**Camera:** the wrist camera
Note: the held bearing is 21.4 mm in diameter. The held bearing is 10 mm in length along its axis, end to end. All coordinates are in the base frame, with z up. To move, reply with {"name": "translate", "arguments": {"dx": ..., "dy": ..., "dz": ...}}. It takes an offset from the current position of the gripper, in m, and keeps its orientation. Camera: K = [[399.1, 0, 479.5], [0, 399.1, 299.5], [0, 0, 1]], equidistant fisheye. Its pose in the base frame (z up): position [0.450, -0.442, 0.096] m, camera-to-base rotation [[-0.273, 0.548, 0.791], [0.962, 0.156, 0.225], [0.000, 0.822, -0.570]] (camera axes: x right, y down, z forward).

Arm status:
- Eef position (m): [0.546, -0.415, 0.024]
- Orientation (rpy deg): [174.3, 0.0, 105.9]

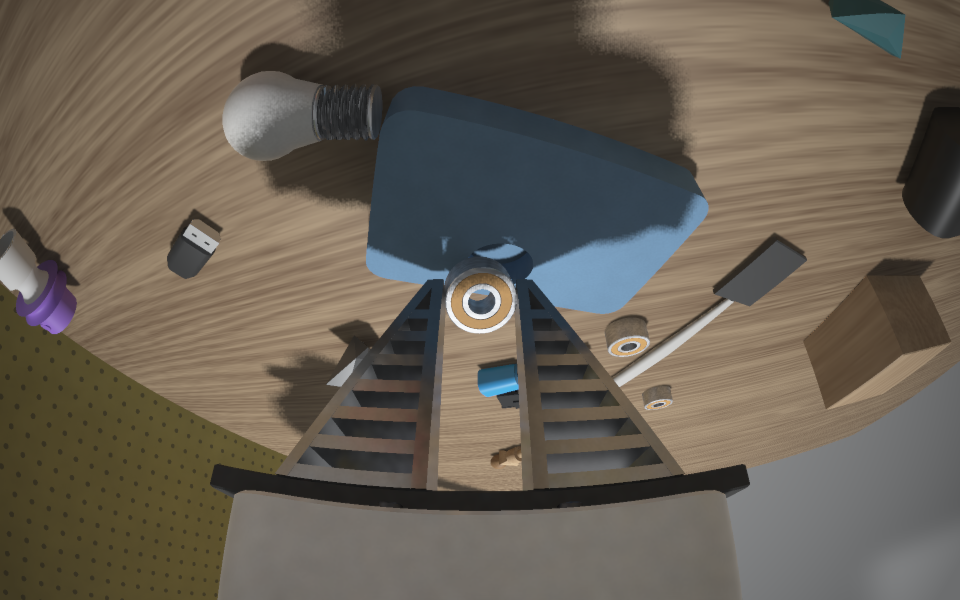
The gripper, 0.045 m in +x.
{"name": "translate", "arguments": {"dx": 0.045, "dy": 0.000, "dz": 0.000}}
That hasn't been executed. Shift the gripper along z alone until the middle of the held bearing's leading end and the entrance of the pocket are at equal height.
{"name": "translate", "arguments": {"dx": 0.000, "dy": 0.000, "dz": -0.008}}
